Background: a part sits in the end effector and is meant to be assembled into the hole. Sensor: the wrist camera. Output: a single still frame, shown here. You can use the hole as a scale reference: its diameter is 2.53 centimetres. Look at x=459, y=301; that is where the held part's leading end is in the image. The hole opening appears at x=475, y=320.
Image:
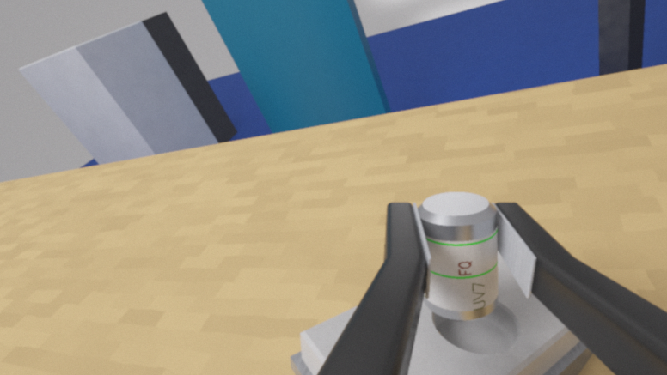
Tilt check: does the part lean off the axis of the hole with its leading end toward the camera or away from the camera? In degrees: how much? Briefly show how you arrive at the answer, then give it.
If it were straight, the part would be seen about 52° from end-on
It's seen about 55° from end-on
Its tail end leans 55 - 52 = 3° away from the camera, so its leading end points toward the camera
Answer: Toward, 3°

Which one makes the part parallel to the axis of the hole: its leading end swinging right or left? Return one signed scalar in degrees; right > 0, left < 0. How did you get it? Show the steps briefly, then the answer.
Leading end at x=459, y=301
30 mm back along its center line: x=455, y=210
If it were straight, that would be at x=467, y=213
The difference has a component of 12.4 px left
At about 3.62 px/mm, that's 12.4 / 3.62 = 3.4 mm
Its tail end leans asin(3.4 / 30) = 7° that way, so its leading end points right
Answer: -7

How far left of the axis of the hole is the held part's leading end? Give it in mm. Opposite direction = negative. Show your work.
Leading end at x=459, y=301, hole at x=475, y=320
Gap along the axis ≈ 7.2 mm
Pushed straight in, it lands at x=458, y=320
Its miss has a component of 17.0 px left
Scale that way ≈ 3.35 px/mm
Offset = 17.0 / 3.35 = 5.1 mm
Answer: 5.1

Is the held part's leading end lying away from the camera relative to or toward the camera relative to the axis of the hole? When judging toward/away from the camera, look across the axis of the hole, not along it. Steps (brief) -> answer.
Leading end at x=459, y=301, hole at x=475, y=320
Gap along the axis ≈ 7.2 mm
Pushed straight in, it lands at x=458, y=320
Its miss has a component of 4.3 px toward the camera
Scale that way ≈ 2.19 px/mm
Offset = 4.3 / 2.19 = 2.0 mm
Answer: Toward
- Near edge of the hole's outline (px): x=473, y=350
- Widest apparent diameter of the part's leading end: 62 px
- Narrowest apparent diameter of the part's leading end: 37 px
